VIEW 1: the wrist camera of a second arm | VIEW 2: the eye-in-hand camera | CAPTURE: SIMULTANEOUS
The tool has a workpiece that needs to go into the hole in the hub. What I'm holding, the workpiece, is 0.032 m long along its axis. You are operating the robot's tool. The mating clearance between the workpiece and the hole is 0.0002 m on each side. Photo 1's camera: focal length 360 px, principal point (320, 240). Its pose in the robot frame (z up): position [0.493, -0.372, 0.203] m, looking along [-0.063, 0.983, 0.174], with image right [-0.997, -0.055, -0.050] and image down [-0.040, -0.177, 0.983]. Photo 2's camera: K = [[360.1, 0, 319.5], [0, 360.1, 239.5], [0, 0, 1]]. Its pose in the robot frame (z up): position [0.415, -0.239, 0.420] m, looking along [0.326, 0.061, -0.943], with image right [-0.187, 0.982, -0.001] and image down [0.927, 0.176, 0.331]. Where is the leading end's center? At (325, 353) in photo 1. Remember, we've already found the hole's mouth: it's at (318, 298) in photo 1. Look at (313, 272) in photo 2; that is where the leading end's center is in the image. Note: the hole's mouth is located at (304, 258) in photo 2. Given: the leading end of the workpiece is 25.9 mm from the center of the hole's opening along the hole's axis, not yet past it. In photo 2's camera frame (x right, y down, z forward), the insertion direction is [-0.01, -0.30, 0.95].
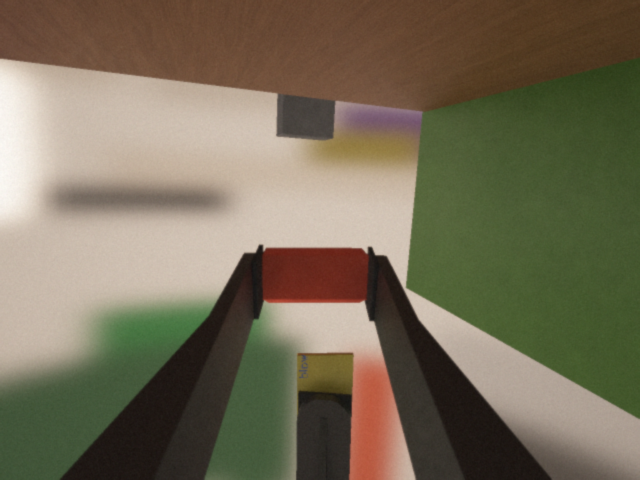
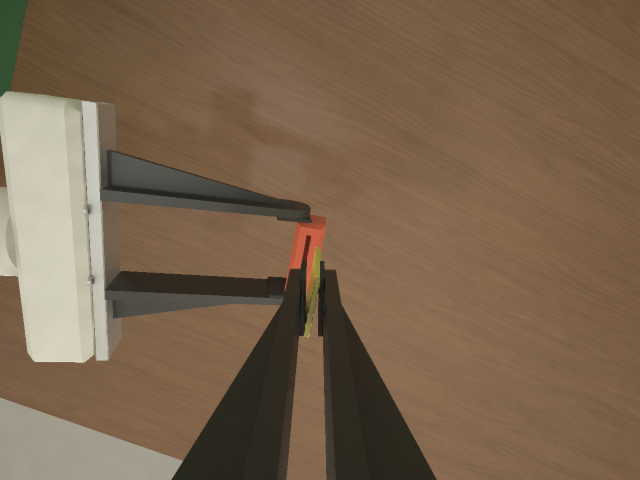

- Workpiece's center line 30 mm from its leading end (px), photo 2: (312, 305)
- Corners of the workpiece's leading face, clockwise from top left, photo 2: (315, 246), (320, 247), (310, 297), (305, 296)
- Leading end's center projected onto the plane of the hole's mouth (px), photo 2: (313, 252)
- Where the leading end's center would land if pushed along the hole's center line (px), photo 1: (326, 295)
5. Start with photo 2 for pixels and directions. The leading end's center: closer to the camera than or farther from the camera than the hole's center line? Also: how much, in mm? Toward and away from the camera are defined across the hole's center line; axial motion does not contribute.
Closer, 3.1 mm
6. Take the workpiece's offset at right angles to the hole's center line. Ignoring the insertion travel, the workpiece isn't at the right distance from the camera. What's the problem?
It's too close to the camera.
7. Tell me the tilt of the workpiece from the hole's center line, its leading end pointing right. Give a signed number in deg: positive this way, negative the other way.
-0.1
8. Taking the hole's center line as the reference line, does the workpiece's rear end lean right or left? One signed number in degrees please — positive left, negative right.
-0.1
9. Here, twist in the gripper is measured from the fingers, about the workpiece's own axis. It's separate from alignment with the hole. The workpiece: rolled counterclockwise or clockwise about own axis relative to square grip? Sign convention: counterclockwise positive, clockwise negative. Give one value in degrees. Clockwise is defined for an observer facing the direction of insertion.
-8.7
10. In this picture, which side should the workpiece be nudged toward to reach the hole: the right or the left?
It should be nudged toward the left.
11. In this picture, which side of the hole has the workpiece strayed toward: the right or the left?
It has strayed toward the right.
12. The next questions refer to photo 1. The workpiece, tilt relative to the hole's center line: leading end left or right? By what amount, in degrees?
0.0 degrees
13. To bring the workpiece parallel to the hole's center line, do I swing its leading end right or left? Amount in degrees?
0.0 degrees
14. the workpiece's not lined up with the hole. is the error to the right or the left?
to the right
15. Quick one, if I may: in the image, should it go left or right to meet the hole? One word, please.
left
